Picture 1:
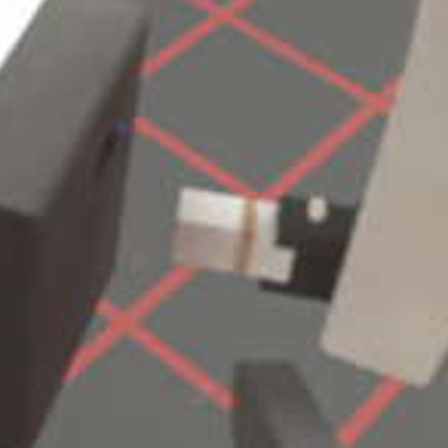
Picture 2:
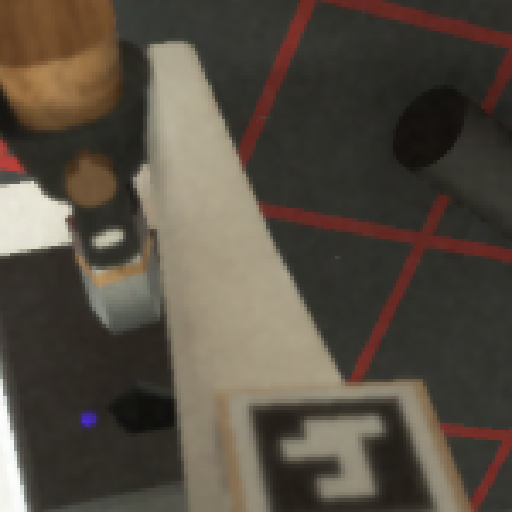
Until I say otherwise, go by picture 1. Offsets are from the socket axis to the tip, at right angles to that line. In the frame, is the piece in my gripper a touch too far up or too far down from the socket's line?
down
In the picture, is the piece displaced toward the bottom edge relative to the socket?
Yes
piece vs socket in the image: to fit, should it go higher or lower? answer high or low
high
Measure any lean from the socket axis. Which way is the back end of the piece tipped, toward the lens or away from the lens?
Away from the lens
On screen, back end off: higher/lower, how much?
Higher, 7°
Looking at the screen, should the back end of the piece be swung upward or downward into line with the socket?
downward
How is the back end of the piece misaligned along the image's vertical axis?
Tilted up
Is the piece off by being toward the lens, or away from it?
Away from the lens, 5.6 mm.
